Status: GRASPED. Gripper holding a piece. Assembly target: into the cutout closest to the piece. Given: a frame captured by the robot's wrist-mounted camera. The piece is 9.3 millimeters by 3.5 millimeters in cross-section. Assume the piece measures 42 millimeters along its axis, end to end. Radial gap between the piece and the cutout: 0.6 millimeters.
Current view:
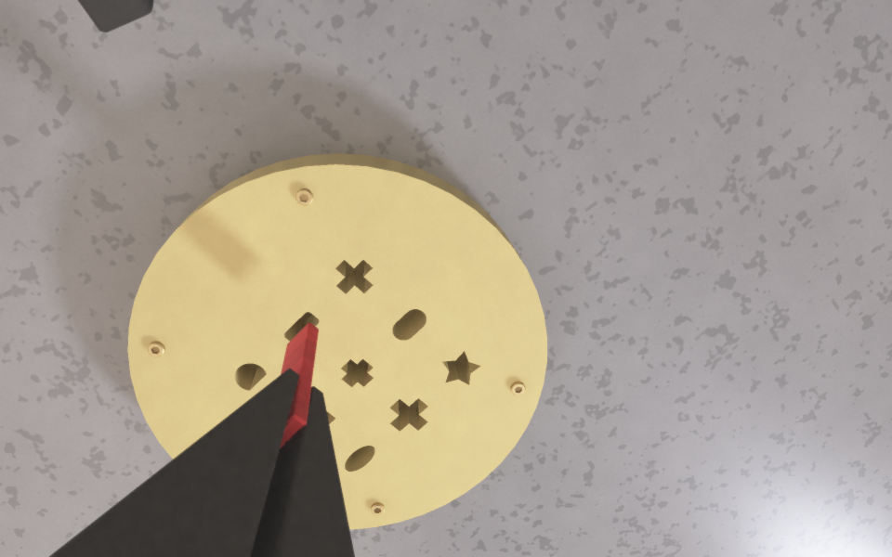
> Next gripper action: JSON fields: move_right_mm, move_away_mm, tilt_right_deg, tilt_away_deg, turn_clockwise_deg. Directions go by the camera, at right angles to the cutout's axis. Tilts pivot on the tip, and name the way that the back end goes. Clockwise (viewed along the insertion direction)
{"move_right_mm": -0.9, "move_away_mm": 2.8, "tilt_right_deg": -2, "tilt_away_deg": -2, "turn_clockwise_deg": 1}

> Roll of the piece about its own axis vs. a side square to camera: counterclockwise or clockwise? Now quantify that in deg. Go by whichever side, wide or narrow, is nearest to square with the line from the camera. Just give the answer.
Clockwise, 32°

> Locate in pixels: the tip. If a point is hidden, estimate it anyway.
(303, 336)

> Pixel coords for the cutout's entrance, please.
(301, 328)

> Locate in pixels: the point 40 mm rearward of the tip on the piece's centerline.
(286, 429)

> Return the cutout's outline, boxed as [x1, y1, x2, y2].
[282, 310, 320, 345]

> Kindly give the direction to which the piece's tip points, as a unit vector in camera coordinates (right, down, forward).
[-0.11, -0.41, 0.91]

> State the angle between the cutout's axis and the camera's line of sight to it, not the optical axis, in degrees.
27°

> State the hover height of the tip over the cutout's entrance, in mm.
9.8 mm

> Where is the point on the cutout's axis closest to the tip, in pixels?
(297, 344)

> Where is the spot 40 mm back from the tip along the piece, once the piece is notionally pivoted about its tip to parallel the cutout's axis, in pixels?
(282, 424)
